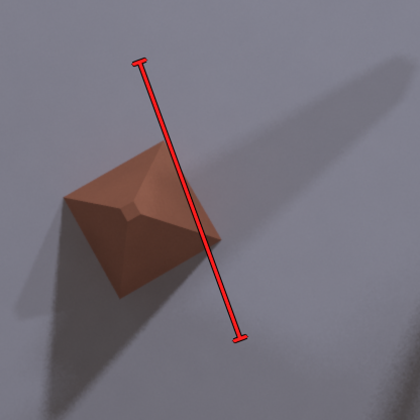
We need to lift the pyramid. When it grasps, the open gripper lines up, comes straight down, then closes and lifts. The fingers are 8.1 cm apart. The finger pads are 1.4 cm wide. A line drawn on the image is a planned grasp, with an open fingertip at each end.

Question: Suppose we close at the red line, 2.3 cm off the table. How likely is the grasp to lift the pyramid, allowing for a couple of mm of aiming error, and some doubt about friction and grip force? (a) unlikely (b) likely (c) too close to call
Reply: a
